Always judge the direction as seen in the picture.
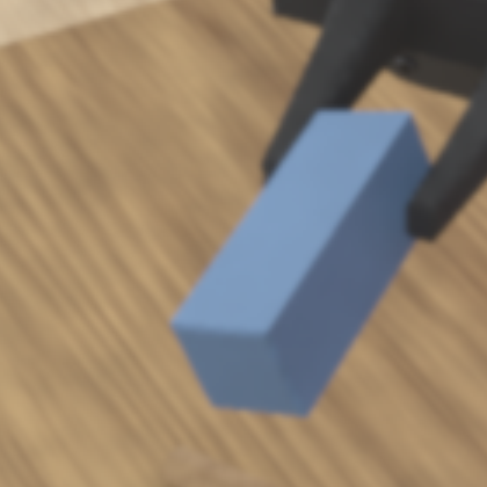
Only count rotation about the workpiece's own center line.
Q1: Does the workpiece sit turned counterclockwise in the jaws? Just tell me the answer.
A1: yes
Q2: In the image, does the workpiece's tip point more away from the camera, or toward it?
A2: toward
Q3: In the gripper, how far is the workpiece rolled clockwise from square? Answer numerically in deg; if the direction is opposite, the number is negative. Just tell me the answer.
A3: -18
